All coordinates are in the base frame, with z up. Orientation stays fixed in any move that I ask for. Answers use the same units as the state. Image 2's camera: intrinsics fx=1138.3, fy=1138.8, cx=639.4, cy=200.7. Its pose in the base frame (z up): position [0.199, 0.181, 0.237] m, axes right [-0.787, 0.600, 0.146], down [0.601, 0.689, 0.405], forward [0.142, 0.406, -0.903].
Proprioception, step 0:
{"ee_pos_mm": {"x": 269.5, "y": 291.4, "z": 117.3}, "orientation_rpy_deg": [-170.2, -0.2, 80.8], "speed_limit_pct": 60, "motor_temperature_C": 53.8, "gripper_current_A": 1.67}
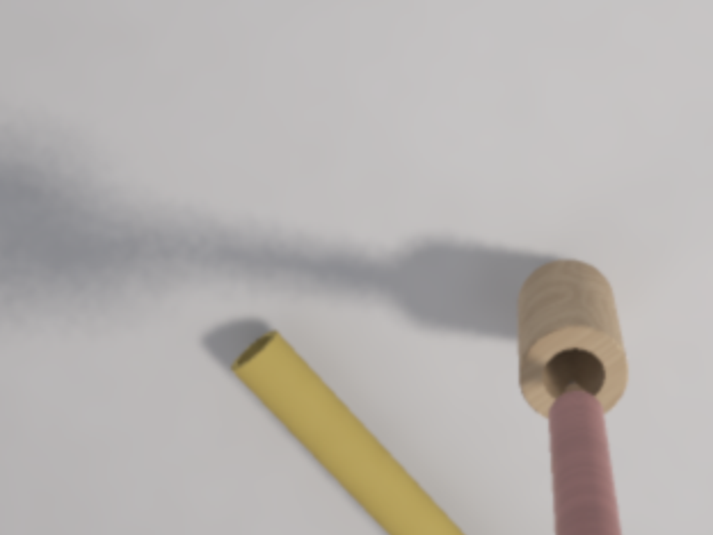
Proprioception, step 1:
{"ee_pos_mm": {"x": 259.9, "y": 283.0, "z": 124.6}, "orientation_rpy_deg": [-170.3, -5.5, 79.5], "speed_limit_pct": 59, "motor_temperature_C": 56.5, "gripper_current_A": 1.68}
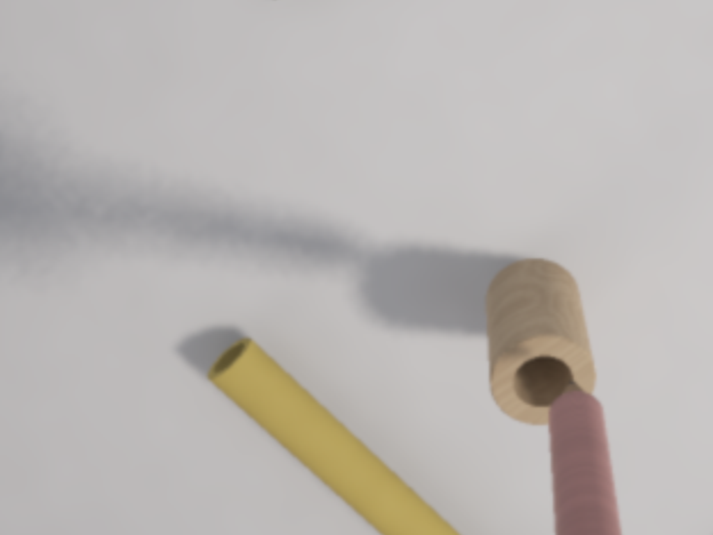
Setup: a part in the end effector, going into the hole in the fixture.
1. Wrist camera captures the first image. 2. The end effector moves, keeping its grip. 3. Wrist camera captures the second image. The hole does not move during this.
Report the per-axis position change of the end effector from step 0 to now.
{"x": -9.6, "y": -8.4, "z": 7.3}

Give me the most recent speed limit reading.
59%
